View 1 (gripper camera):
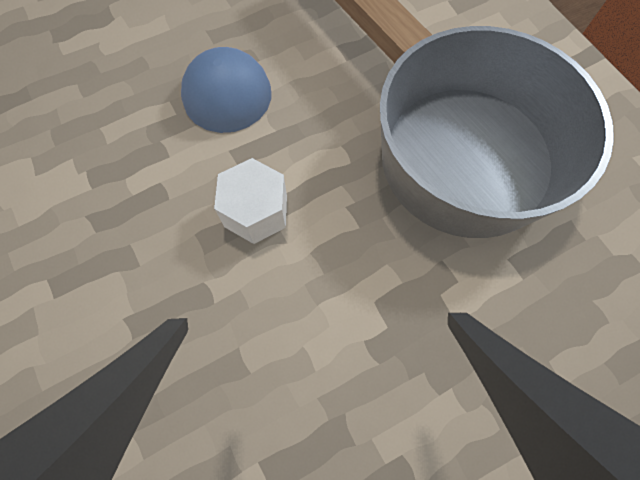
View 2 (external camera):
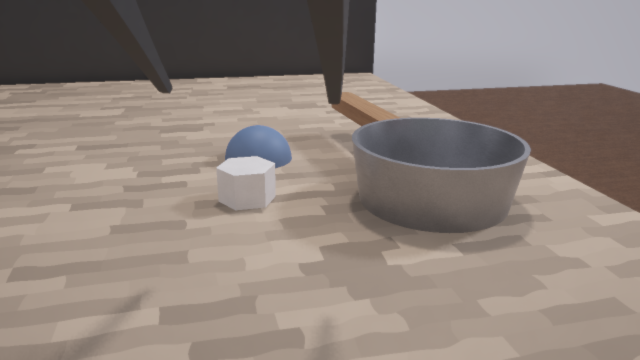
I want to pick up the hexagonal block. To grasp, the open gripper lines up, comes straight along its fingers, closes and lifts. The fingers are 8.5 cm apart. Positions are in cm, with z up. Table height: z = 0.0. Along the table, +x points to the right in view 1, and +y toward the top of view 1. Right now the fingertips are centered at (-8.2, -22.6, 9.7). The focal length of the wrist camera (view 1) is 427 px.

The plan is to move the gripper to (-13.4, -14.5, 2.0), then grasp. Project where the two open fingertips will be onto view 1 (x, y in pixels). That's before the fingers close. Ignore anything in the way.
(150, 202) and (301, 199)

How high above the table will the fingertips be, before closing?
2.0 cm

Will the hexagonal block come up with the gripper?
Yes

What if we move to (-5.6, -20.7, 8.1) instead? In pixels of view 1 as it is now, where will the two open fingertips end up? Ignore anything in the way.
(274, 280) and (498, 275)

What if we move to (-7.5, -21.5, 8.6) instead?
(220, 299) and (455, 294)
